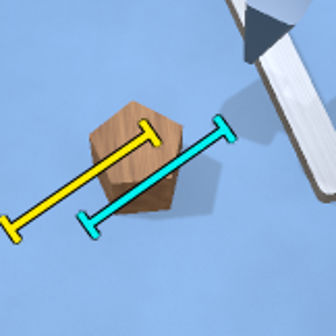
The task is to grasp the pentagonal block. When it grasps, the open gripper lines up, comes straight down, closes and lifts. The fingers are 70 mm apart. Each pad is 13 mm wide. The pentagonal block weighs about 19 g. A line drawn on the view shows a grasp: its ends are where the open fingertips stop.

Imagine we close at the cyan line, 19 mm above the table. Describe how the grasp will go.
It's held firmly, and lifts cleanly.
